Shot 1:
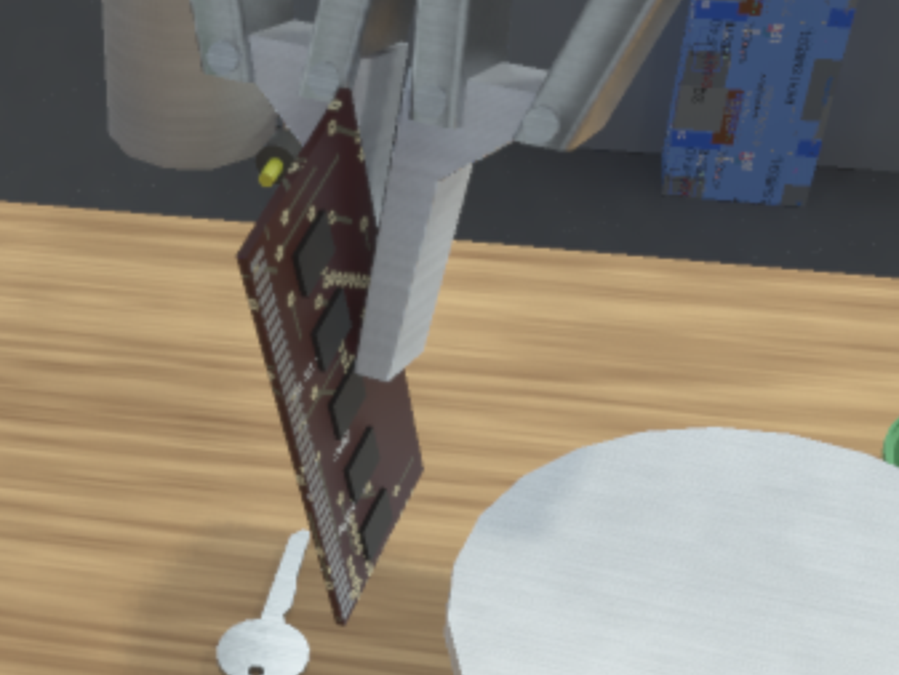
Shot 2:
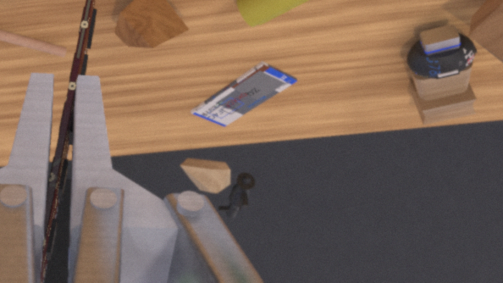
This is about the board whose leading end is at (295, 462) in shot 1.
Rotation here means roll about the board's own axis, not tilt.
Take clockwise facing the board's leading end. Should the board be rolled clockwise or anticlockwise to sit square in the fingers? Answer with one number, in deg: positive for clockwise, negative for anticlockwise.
+8
